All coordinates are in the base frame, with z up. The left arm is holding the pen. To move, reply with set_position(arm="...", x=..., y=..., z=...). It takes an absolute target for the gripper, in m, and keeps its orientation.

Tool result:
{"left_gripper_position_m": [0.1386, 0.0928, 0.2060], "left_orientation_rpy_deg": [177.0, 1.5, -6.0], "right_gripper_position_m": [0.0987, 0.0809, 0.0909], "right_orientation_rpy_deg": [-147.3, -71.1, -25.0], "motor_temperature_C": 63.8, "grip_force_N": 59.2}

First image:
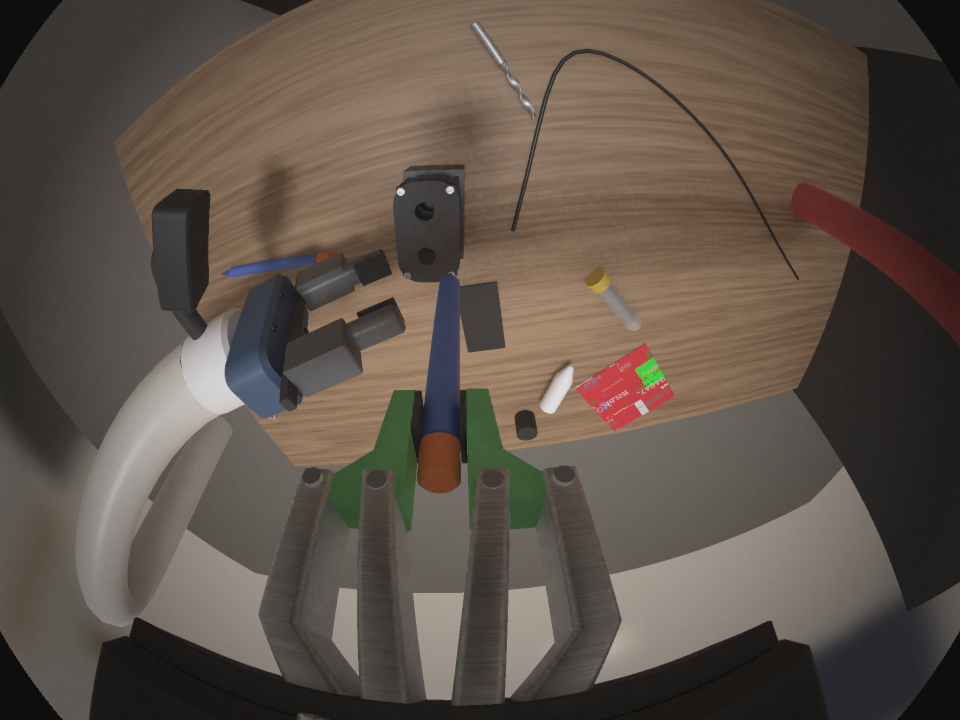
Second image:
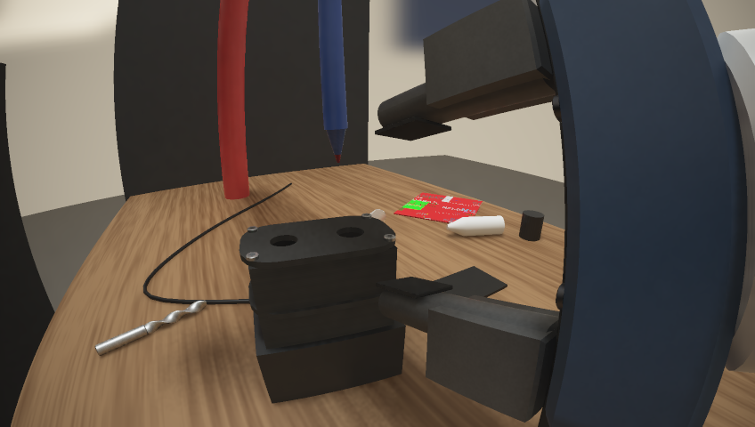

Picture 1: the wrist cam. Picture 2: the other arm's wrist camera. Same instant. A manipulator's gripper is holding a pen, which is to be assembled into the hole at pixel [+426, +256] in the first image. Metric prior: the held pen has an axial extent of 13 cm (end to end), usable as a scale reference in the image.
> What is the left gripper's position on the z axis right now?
0.2060
